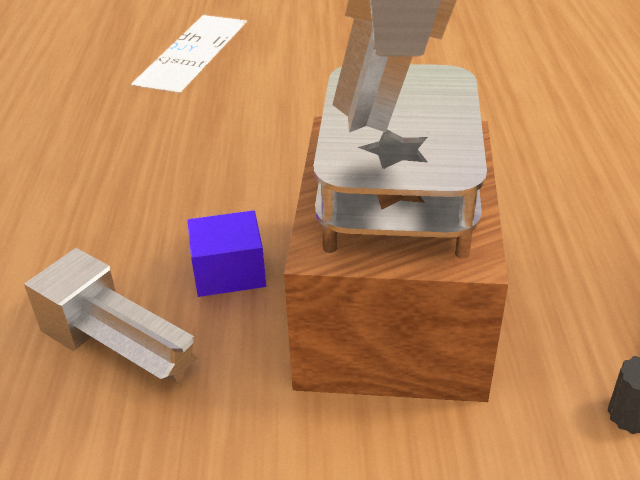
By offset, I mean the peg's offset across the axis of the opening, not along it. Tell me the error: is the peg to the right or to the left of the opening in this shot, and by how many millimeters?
To the left, 11.6 millimeters
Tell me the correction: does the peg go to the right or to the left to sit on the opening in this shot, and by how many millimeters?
To the right, 11.6 millimeters
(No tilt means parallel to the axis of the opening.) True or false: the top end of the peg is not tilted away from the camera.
True
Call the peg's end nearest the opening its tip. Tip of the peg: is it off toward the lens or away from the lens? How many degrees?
Away from the lens, 18°
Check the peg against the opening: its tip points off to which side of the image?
Left
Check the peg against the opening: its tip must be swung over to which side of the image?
Right
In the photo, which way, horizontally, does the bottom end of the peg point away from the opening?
Left
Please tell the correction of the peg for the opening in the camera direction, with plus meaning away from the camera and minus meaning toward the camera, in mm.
-2.8 mm
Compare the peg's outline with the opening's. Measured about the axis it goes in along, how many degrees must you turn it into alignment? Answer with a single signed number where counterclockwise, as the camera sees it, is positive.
+3 degrees
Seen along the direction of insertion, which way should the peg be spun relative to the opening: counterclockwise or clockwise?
It should be spun counterclockwise.
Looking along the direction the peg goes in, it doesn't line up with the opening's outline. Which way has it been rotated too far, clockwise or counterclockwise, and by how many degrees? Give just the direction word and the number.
clockwise 3
